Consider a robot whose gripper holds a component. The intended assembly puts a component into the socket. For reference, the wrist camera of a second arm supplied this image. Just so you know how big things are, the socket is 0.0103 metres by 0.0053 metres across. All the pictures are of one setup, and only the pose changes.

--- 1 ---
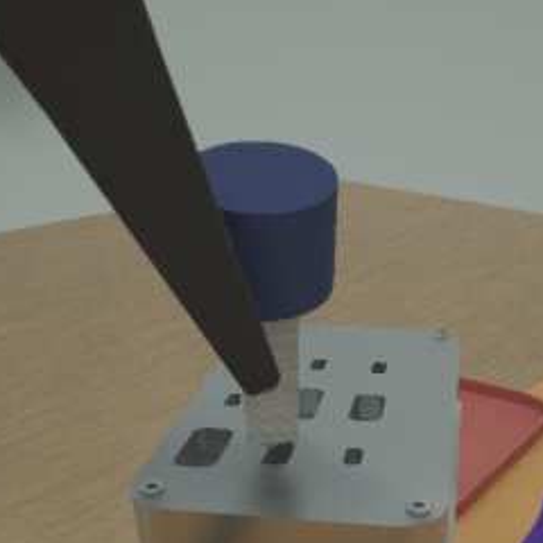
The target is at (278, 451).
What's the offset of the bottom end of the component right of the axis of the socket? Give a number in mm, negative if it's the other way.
-1.8
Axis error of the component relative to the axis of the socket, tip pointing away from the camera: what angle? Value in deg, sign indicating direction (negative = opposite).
15
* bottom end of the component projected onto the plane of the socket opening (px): (269, 445)

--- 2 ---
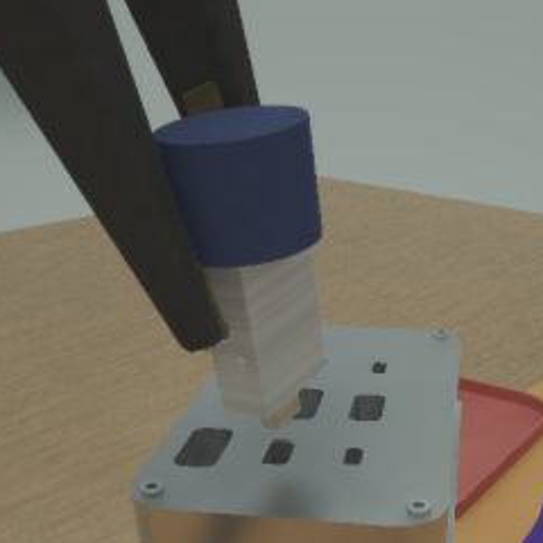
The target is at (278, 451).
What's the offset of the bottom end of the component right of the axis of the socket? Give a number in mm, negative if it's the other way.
1.2
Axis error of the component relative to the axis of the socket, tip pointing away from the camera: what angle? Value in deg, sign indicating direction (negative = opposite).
4
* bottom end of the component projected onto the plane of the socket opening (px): (284, 454)

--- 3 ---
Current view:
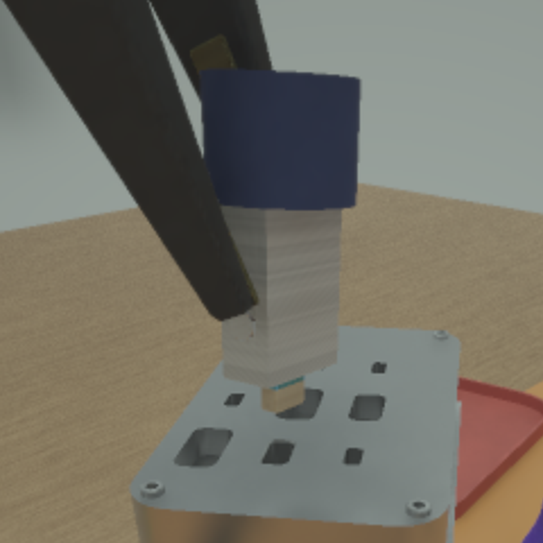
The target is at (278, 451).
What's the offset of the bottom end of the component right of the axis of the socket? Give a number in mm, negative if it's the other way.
1.4
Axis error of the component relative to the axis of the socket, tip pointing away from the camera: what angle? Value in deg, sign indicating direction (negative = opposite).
-6
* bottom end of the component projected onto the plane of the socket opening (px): (286, 473)

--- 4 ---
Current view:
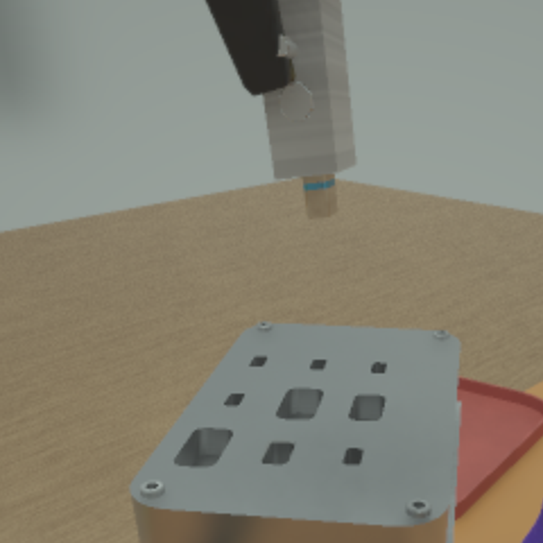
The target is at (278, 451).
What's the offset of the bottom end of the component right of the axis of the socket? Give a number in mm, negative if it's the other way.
10.1
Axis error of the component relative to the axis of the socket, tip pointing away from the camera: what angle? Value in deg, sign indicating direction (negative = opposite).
-7
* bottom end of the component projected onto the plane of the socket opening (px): (328, 459)
